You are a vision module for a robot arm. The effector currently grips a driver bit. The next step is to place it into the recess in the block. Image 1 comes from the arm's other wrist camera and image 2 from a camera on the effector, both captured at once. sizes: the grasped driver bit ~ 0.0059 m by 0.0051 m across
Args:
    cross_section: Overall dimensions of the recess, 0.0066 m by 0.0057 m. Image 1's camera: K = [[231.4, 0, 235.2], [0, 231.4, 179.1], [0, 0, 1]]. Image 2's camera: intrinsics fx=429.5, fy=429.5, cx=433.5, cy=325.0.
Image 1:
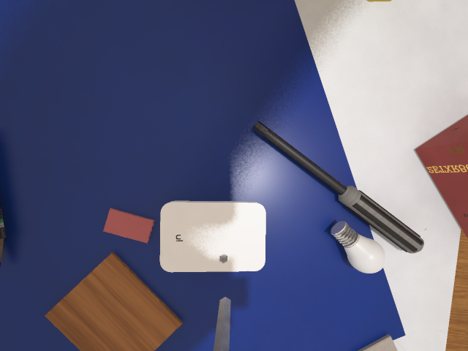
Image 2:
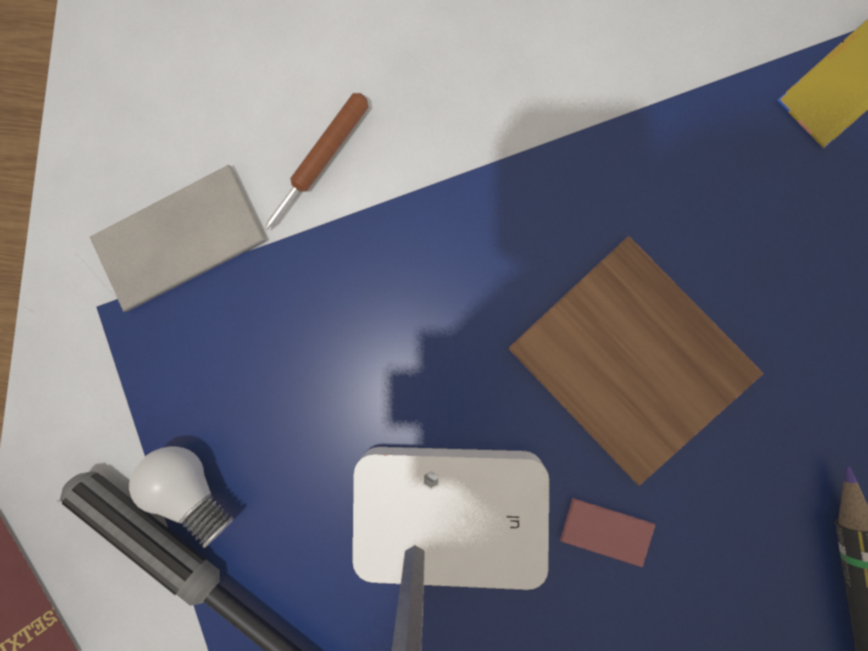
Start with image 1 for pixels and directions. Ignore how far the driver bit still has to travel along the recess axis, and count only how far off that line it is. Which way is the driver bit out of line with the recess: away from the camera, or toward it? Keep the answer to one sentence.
It is out of line away from the camera.

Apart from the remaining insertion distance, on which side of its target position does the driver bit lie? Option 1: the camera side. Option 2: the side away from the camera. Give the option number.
2

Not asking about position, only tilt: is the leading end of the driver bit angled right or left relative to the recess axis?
Right

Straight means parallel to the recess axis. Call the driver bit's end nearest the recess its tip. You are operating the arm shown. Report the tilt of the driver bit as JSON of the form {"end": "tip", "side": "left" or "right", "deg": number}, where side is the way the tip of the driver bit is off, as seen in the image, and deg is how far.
{"end": "tip", "side": "right", "deg": 3}

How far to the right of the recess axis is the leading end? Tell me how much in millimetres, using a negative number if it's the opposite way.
0.4
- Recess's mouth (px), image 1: [223, 258]
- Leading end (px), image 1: [225, 302]
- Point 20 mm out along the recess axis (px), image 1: [223, 269]
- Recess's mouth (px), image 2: [430, 480]
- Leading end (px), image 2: [414, 555]
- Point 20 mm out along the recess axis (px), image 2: [427, 501]
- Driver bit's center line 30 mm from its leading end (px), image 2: [407, 642]
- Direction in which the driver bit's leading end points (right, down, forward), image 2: [0.00, 0.00, 1.00]
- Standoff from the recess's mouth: 57.0 mm
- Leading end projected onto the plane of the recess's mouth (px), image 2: [429, 477]
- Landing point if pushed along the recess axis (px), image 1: [224, 260]

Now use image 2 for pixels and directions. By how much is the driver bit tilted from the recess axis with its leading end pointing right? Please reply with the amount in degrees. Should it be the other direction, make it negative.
-3
